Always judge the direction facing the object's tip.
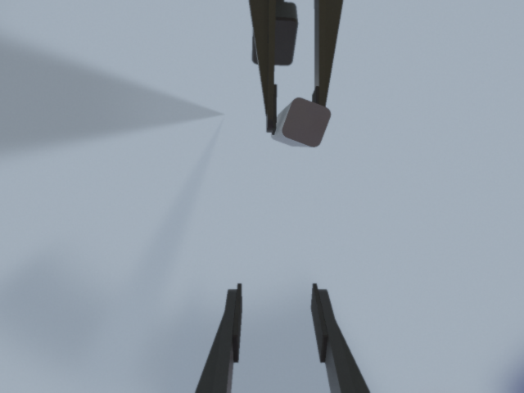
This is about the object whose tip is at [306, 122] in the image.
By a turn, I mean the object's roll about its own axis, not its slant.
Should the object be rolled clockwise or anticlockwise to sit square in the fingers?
Anticlockwise
